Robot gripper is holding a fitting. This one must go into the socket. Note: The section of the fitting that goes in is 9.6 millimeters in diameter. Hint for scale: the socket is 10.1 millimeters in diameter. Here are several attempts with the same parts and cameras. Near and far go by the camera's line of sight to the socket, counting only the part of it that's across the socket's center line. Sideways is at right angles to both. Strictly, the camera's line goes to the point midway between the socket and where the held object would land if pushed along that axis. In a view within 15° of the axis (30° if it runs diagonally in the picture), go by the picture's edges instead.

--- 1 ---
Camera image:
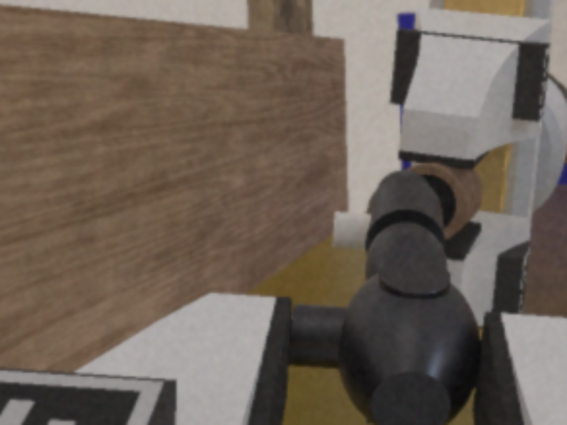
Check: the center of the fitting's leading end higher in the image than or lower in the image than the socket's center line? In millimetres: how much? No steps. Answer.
higher, 2.7 mm
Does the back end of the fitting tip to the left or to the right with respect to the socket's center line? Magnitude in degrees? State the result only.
right, 12.3°
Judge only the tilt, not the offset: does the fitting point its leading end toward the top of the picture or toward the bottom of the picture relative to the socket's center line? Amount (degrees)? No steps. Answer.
up, 20.0°
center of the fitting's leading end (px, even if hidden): [403, 194]
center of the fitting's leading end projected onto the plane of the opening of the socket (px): [415, 189]

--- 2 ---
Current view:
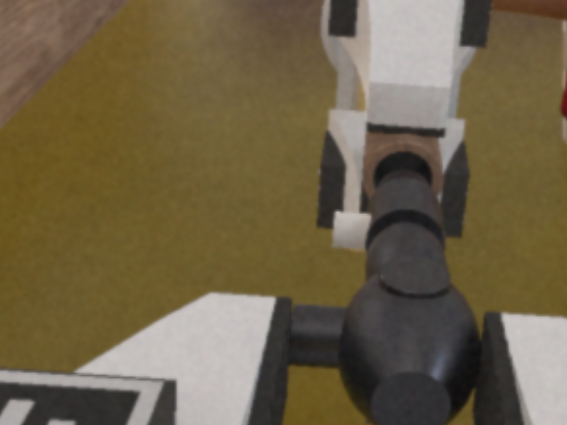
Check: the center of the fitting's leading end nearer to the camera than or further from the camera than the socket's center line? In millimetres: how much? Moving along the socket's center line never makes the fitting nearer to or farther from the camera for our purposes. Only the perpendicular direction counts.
0.0 mm
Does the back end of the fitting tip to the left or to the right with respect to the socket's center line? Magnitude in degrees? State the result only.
0.0°
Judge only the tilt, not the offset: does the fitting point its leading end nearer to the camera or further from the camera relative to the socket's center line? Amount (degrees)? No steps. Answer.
0.0°
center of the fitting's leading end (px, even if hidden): [403, 194]
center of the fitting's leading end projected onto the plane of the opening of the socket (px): [403, 179]

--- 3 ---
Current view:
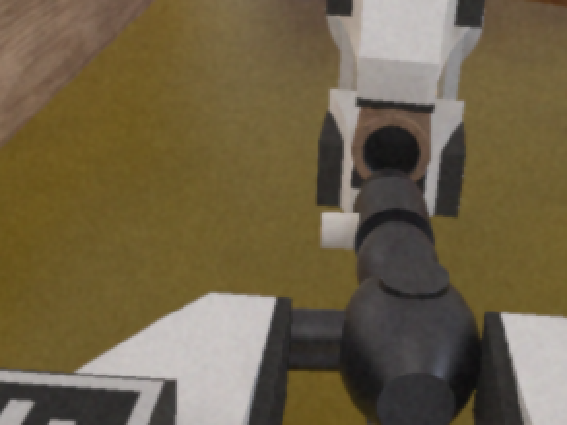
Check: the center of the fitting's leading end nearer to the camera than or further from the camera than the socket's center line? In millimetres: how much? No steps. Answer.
further, 3.0 mm
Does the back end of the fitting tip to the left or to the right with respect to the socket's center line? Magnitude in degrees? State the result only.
right, 5.9°
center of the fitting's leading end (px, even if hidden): [387, 192]
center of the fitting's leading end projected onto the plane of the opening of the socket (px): [390, 168]

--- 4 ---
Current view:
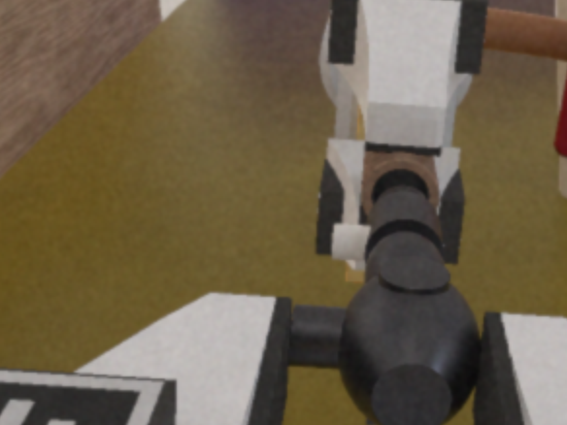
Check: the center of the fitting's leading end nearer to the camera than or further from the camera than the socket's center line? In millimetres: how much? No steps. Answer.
nearer, 1.4 mm
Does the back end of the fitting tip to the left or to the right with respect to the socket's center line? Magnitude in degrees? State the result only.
0.0°
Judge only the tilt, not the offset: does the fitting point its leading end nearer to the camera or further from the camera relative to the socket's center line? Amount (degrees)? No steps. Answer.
0.0°
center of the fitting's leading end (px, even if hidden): [402, 210]
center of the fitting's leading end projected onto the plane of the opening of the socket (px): [401, 189]

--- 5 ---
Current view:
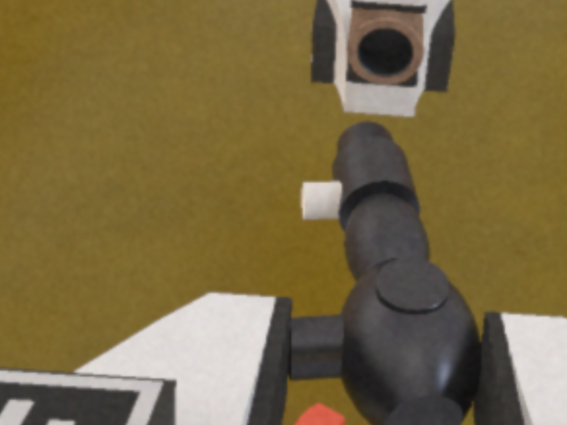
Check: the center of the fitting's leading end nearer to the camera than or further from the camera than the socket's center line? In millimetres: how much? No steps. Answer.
further, 4.0 mm
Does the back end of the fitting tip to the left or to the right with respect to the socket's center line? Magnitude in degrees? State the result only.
right, 9.6°
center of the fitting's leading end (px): [364, 144]
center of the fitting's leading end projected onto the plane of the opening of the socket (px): [370, 70]

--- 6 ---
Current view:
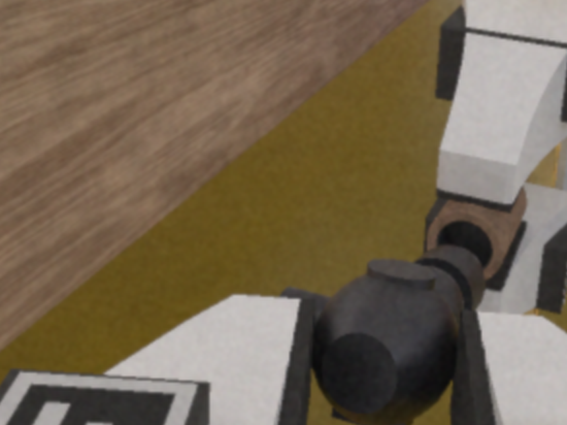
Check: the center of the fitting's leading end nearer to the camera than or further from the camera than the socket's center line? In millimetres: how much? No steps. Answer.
nearer, 0.9 mm
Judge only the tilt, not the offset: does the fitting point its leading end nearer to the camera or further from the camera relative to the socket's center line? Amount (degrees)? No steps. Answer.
further, 15.4°
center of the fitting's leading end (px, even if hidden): [456, 274]
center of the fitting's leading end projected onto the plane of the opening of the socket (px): [471, 247]

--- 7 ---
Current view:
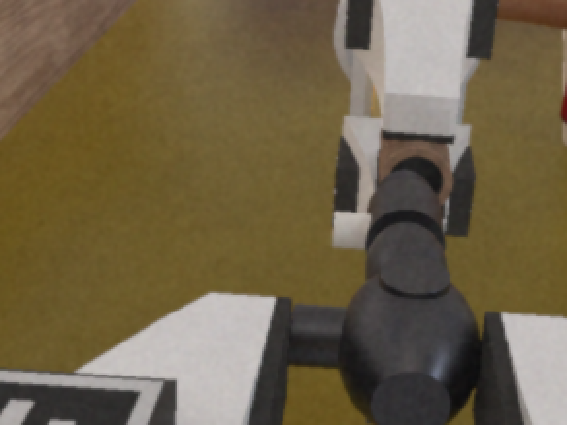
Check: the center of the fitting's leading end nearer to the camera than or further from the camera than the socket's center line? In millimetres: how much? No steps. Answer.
nearer, 6.3 mm
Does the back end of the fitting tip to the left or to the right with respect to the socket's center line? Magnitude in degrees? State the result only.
0.0°
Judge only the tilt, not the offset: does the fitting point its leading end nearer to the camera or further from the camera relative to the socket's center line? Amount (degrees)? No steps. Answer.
0.0°
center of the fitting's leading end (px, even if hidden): [403, 194]
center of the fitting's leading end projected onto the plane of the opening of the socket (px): [402, 152]

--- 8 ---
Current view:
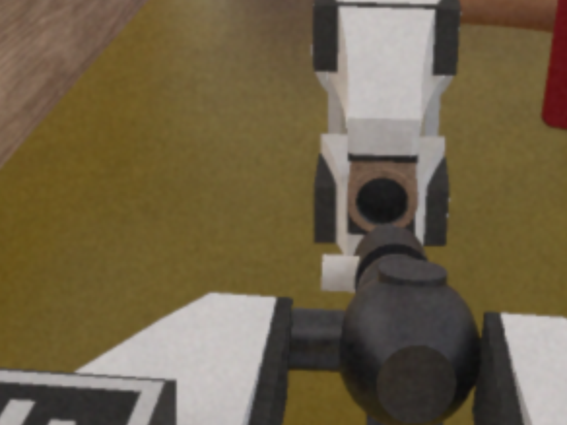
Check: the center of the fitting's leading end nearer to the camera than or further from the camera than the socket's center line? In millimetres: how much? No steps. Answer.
nearer, 2.8 mm
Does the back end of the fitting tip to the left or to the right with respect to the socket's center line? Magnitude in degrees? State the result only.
right, 3.5°
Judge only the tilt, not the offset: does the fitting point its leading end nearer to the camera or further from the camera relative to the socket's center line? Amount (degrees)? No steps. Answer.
further, 14.2°
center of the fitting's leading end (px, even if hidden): [387, 250]
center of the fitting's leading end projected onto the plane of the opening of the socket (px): [387, 189]
